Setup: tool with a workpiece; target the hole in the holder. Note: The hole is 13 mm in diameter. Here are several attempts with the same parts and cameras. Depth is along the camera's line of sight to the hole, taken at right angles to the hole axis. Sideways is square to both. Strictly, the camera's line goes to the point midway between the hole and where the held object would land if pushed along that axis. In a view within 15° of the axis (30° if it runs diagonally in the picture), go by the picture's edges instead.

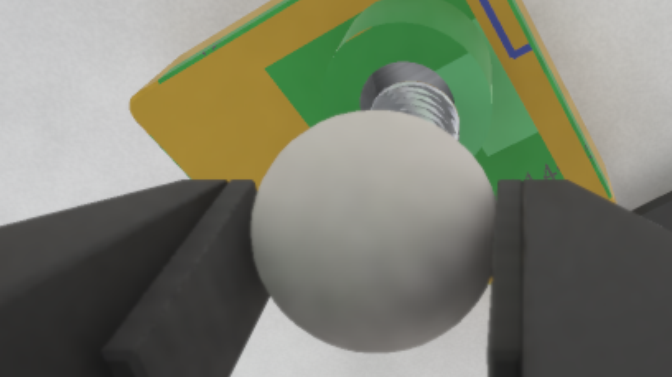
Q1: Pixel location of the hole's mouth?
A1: x=407, y=108

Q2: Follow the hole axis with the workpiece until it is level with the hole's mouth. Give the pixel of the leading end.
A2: x=419, y=108

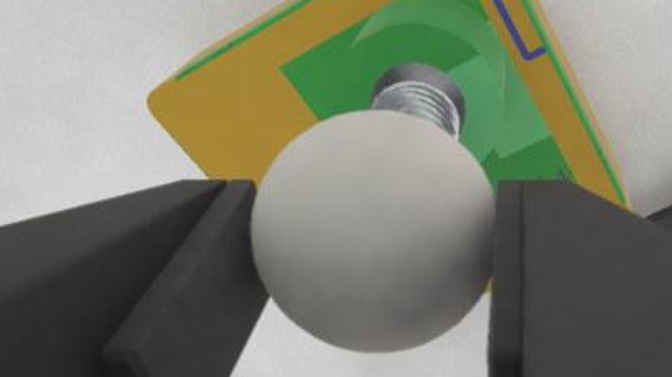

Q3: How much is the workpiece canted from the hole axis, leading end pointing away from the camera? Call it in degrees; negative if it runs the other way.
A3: 0.0

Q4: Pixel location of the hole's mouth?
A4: x=418, y=109

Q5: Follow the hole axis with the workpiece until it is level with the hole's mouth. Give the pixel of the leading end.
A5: x=420, y=109

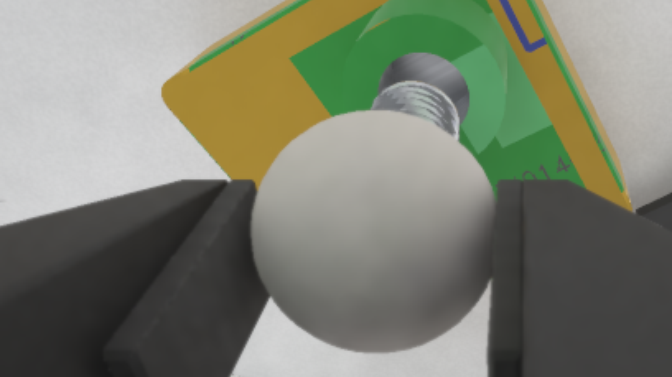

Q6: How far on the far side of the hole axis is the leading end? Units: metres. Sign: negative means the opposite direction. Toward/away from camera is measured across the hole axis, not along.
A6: 0.000

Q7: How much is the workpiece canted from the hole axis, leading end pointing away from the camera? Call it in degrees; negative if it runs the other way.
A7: 0.0

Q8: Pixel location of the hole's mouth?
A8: x=424, y=97

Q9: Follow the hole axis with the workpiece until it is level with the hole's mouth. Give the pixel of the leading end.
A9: x=424, y=97

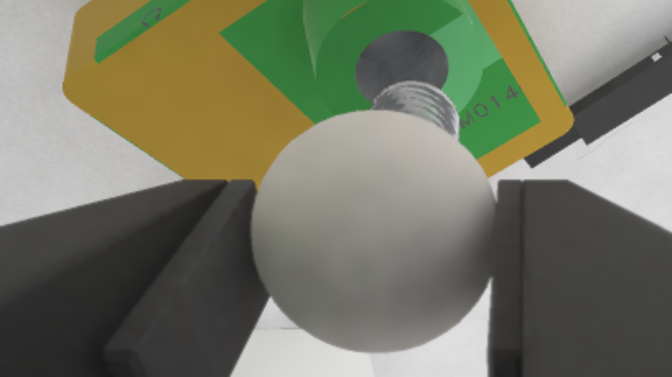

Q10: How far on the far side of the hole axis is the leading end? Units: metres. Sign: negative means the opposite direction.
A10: +0.001

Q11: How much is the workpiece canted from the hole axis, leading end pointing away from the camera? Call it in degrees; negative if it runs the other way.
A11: +19.7

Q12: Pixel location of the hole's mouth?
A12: x=403, y=72

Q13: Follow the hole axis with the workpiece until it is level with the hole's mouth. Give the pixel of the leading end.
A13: x=402, y=81

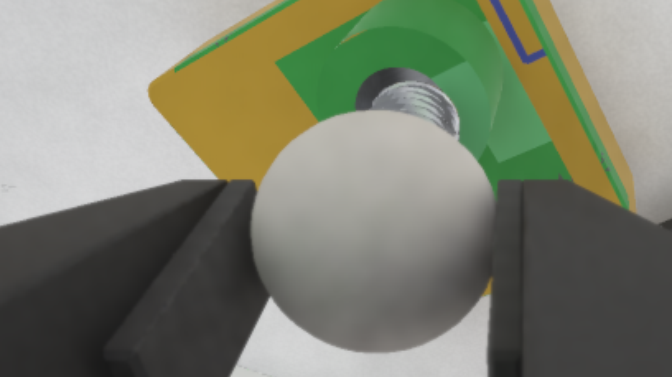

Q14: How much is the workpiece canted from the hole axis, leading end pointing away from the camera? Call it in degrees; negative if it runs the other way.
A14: +4.3

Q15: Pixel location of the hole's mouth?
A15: x=403, y=114

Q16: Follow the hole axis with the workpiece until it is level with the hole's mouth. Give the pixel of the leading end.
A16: x=417, y=119

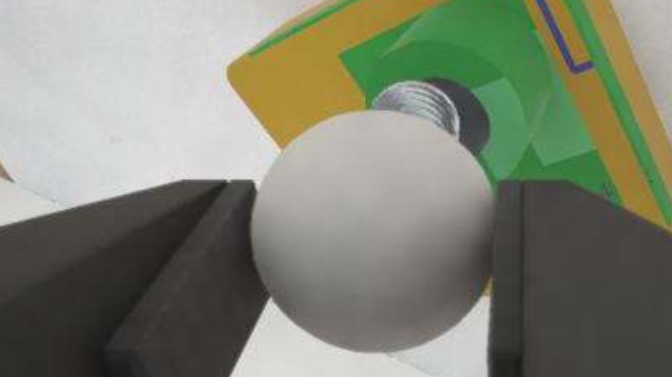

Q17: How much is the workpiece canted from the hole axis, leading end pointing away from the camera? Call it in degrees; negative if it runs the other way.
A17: +13.7

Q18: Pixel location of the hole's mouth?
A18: x=444, y=121

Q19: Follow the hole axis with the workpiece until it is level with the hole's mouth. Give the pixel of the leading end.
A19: x=425, y=108

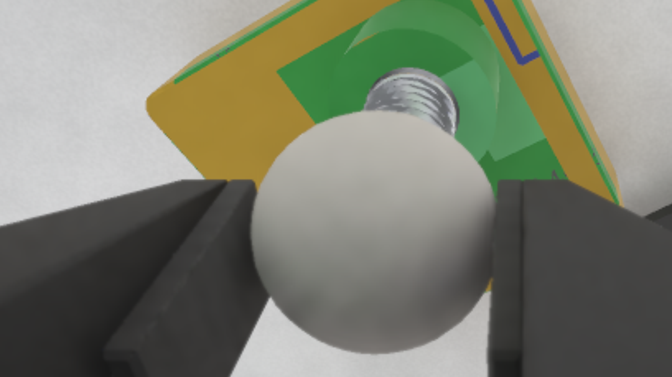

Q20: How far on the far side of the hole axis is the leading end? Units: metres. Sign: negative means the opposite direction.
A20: -0.002

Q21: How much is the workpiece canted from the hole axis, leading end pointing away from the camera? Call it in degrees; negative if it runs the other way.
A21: -2.1

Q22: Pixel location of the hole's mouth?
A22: x=412, y=113

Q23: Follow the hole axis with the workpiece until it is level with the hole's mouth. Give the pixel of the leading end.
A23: x=417, y=99

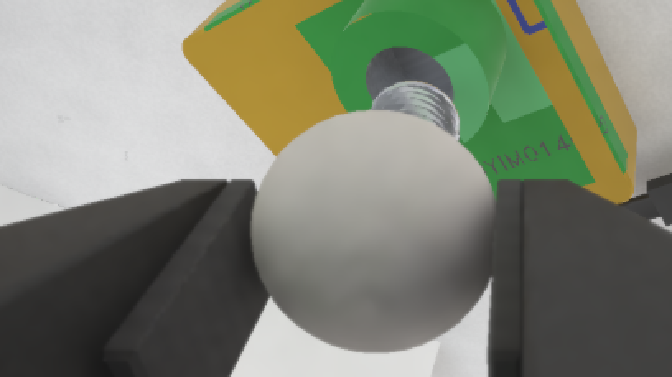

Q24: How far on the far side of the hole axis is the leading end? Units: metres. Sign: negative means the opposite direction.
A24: -0.003

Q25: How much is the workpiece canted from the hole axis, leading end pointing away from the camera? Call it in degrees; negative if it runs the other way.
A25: +13.8

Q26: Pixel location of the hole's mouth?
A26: x=409, y=88

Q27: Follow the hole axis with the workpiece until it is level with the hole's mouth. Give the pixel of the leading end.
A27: x=434, y=83
